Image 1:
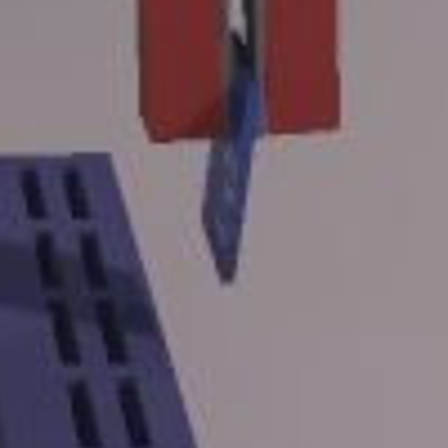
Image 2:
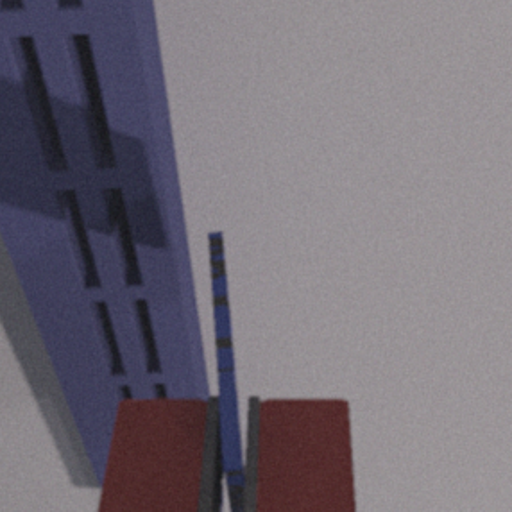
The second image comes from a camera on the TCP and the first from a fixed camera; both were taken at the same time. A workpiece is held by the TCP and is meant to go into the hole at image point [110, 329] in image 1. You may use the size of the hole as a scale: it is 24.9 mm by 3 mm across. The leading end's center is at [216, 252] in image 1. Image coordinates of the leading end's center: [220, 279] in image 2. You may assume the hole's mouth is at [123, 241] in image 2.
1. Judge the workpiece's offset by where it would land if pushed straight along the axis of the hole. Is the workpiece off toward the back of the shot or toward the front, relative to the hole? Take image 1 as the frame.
Toward the back
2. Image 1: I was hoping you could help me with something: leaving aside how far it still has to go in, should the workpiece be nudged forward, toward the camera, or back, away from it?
forward
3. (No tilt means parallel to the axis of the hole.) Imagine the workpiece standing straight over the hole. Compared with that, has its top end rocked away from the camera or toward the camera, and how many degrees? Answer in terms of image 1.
Toward the camera, 1.9 degrees.
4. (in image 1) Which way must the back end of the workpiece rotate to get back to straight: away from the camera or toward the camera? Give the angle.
Away from the camera, 1.9°
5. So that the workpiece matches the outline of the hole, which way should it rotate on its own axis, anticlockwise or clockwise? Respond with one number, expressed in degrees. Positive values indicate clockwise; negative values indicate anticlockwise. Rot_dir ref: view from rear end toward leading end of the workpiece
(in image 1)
0.0
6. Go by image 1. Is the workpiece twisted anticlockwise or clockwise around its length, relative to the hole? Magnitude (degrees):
0.0°
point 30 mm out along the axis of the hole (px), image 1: [115, 145]
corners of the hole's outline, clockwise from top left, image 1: [92, 297], [111, 297], [129, 363], [109, 363]
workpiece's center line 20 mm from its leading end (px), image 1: [233, 132]
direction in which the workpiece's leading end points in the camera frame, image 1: [-0.13, 0.88, 0.45]
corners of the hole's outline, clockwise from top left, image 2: [101, 190], [120, 189], [142, 285], [125, 286]
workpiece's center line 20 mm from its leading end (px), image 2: [230, 410]
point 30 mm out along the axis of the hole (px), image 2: [96, 420]
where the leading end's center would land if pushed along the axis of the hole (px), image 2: [221, 222]
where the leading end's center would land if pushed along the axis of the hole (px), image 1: [214, 318]
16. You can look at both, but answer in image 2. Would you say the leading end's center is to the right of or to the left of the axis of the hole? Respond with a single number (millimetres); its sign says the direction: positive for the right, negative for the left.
16
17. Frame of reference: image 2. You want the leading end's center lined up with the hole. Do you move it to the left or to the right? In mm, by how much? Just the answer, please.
left, 16 mm
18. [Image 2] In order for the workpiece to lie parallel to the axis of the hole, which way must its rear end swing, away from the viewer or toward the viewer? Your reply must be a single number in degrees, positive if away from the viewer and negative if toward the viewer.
-1.8
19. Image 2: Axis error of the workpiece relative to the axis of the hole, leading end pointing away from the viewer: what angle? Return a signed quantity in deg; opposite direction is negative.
-1.8
